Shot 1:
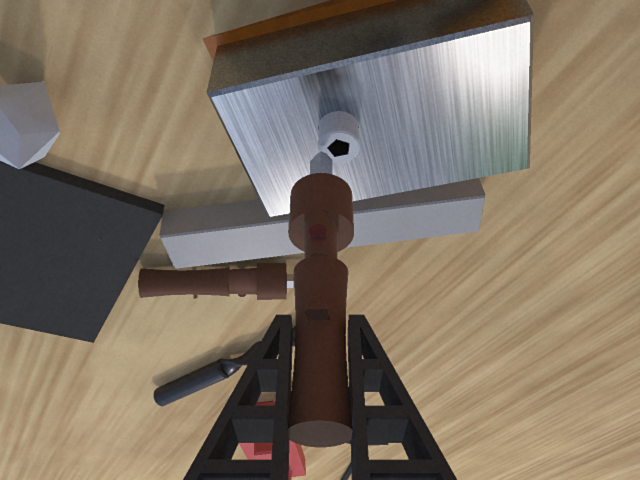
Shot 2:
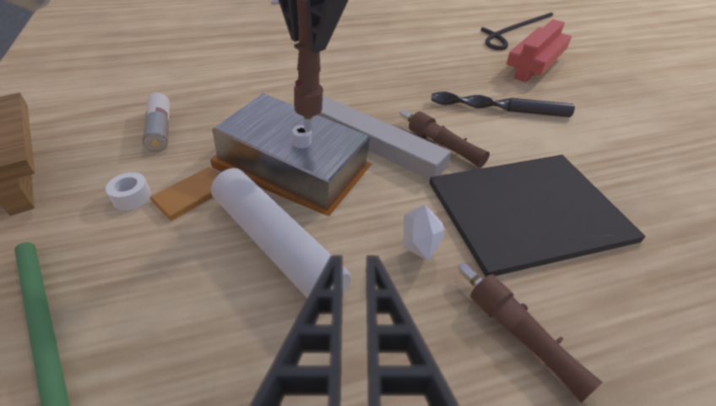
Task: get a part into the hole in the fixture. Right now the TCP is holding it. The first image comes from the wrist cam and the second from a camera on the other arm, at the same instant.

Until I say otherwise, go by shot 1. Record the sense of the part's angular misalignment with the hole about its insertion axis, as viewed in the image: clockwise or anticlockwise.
clockwise
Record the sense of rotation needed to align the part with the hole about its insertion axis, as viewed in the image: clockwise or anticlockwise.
anticlockwise
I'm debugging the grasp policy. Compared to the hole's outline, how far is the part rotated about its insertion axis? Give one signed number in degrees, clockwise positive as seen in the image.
10°
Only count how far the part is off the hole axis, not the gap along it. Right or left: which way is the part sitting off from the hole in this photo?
left
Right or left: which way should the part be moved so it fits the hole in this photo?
right
